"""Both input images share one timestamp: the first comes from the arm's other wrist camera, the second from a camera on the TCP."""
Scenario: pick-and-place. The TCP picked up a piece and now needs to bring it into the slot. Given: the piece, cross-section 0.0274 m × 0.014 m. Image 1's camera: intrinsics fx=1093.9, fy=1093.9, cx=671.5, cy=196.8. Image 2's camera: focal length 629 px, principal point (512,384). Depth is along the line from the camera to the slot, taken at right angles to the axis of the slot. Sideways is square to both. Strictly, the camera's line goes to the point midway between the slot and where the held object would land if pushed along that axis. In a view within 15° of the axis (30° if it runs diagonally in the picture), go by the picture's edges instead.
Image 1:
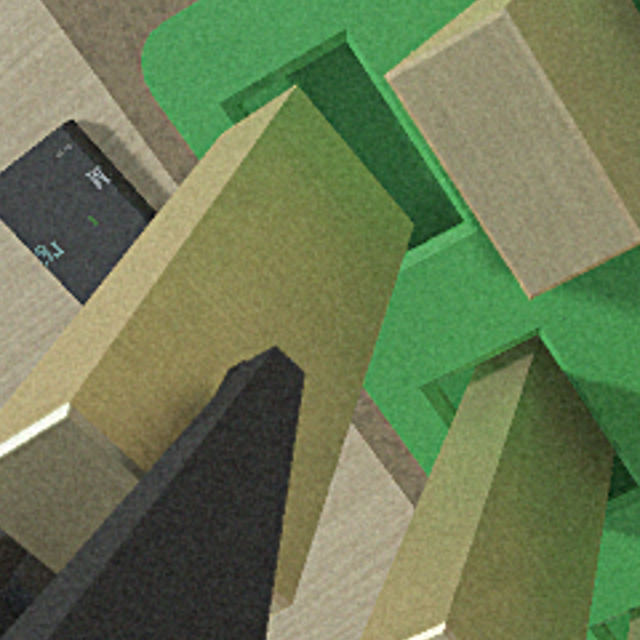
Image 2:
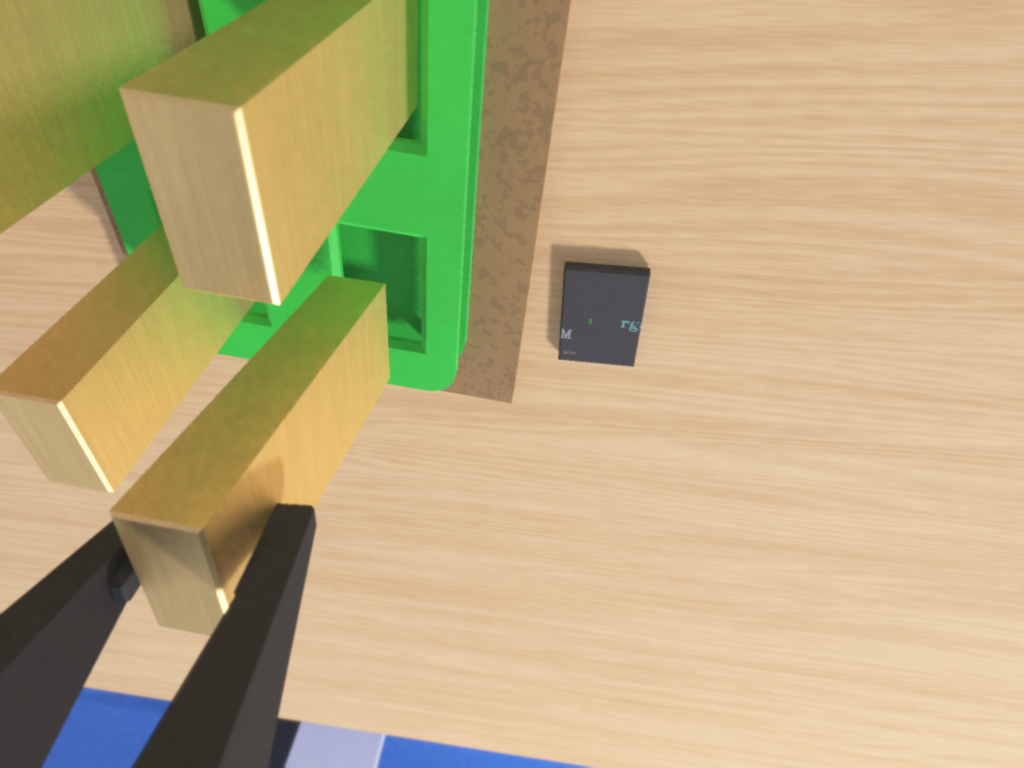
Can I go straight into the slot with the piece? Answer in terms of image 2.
Not yet. Swing the piece's back end 5° right and 7° away from the camera, pivoting on its tip. Turn it 3° clockwise, as seen from its back end. Then push it straight in.
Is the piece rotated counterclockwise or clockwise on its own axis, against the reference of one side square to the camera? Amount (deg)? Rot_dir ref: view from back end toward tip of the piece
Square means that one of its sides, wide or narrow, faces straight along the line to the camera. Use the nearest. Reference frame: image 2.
counterclockwise, 33°
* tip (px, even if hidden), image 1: (321,178)
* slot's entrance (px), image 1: (350,167)
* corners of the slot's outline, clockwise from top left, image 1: (233,107), (343,43), (463,226), (357,283)
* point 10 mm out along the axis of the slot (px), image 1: (330,187)
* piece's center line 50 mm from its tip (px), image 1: (220,367)
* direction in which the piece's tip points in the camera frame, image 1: [-0.07, -0.43, 0.90]
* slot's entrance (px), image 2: (379,291)
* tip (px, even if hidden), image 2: (361,327)
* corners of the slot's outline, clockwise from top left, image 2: (333,226), (420,240), (420,348), (345,335)
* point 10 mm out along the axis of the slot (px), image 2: (368,314)
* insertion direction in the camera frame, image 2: [0.15, -0.68, 0.71]
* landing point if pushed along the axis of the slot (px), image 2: (376,297)
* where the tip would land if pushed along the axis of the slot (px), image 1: (347,153)
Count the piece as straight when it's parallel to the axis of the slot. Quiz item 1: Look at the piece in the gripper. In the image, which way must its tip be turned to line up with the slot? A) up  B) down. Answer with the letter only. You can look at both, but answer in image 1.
B
